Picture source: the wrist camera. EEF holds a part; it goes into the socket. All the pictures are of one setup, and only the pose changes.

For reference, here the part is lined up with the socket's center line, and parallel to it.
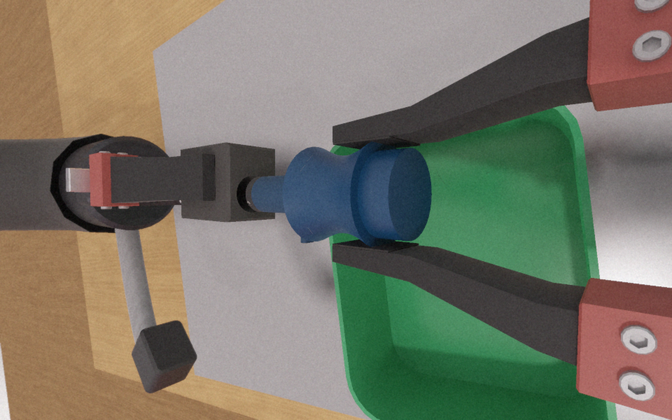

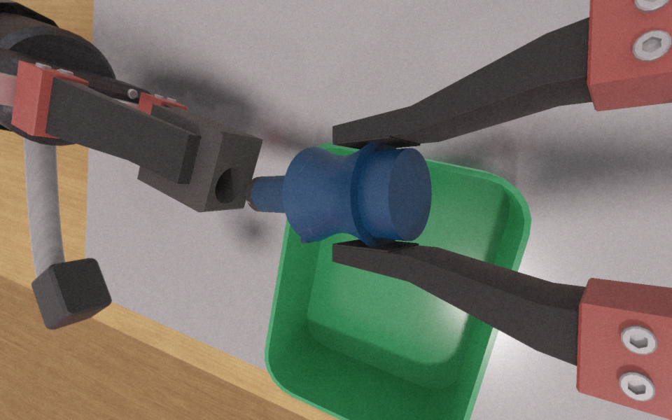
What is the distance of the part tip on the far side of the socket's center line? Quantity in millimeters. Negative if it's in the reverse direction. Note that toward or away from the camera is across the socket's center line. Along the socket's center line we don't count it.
+8.0

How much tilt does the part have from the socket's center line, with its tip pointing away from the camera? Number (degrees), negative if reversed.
+21

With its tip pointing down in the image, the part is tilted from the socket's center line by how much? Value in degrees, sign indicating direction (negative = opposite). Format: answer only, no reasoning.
+15
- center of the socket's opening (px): (230, 185)
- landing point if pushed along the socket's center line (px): (243, 186)

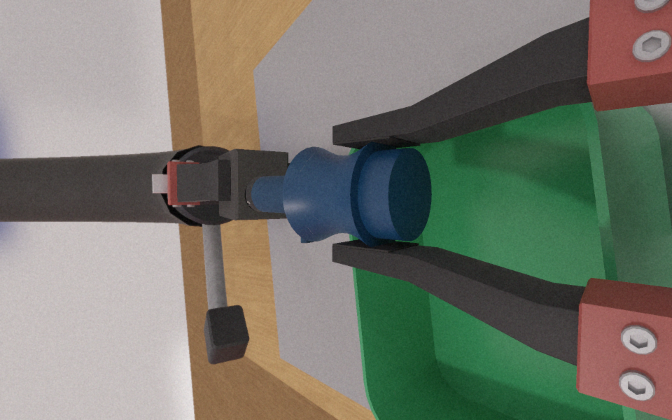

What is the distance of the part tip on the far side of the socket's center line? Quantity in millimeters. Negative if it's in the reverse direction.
-5.3

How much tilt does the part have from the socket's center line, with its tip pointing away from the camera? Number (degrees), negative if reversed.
-21
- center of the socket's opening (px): (261, 195)
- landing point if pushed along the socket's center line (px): (250, 194)

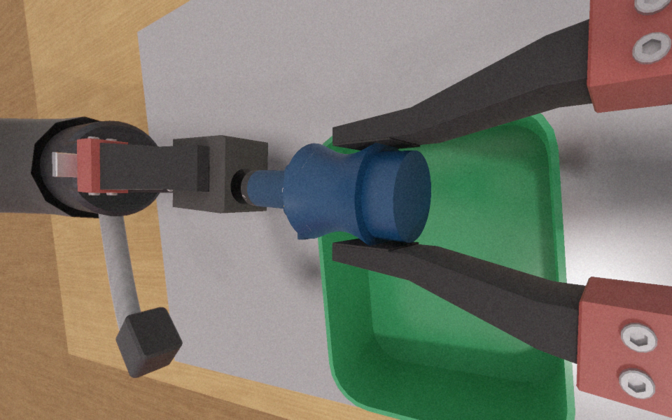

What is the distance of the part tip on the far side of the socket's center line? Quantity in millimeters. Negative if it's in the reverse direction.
-3.7

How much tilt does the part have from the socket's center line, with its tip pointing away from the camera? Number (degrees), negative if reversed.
0

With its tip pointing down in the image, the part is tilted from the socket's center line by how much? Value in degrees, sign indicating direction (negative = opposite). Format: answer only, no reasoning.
0
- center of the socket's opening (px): (245, 186)
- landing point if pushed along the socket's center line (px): (238, 187)

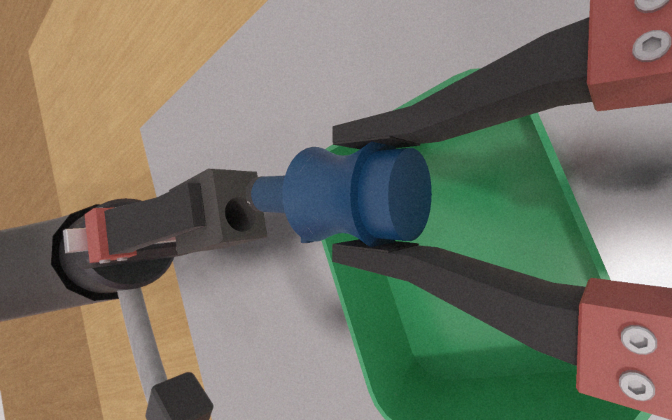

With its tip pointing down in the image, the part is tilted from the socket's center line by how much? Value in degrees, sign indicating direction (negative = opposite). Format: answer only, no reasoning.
-13
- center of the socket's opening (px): (240, 214)
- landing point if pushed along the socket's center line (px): (238, 202)
